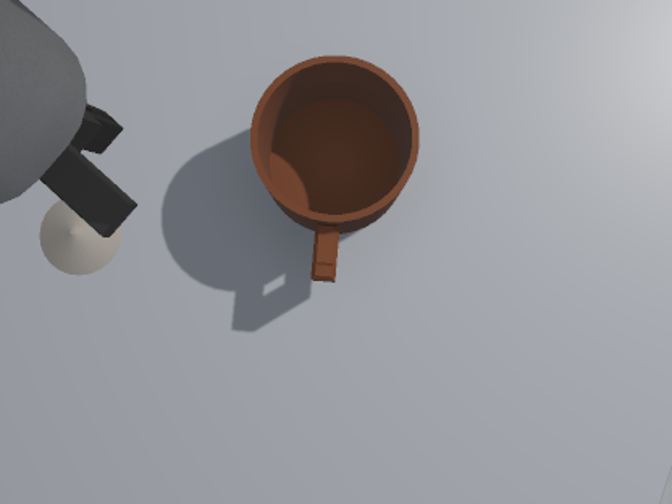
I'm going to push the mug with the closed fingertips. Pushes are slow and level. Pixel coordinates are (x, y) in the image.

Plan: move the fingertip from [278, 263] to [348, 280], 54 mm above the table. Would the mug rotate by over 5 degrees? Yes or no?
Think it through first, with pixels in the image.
In the image, it goes mostly right.
The center of mass is at [333, 164]. Projected to the push's height, it's at [333, 157].
The push's line passes below the center of mass.
Pushing right, below the center of mass, turns it counterclockwise.
Answer: Yes
